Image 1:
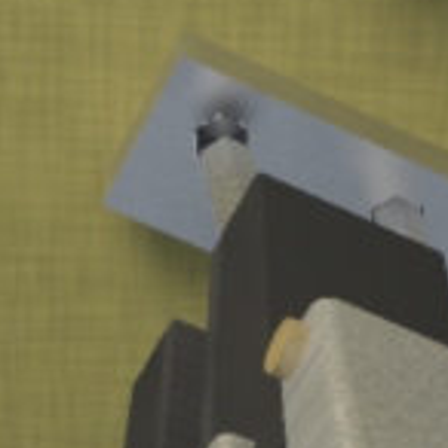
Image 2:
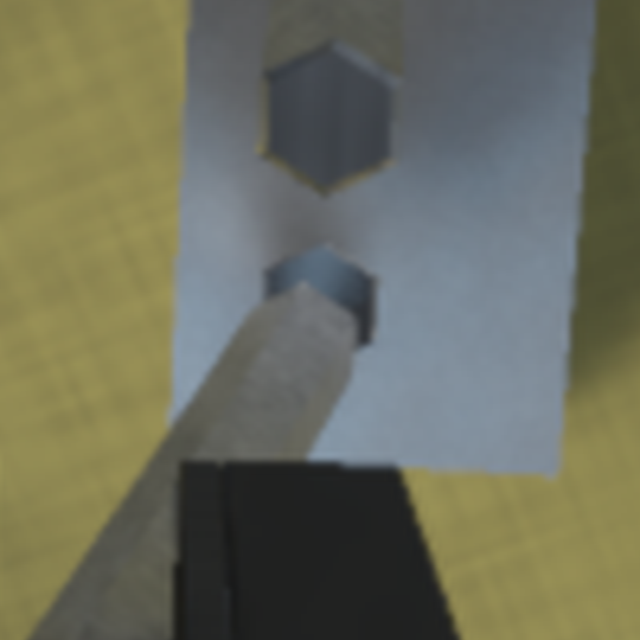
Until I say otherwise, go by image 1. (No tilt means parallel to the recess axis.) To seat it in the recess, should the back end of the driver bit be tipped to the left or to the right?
left
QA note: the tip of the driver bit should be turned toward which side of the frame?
Right
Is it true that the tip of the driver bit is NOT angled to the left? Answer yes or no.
no
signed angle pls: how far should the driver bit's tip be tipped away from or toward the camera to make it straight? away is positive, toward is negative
-7.0°
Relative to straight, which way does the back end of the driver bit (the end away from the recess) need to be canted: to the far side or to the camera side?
Far side
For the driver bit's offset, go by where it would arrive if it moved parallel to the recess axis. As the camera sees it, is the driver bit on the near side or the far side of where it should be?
the near side
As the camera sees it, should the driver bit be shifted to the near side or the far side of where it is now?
the far side
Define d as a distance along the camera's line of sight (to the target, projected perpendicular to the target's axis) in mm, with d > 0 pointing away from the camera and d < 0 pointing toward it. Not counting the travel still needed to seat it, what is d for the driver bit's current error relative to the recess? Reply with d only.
-0.7
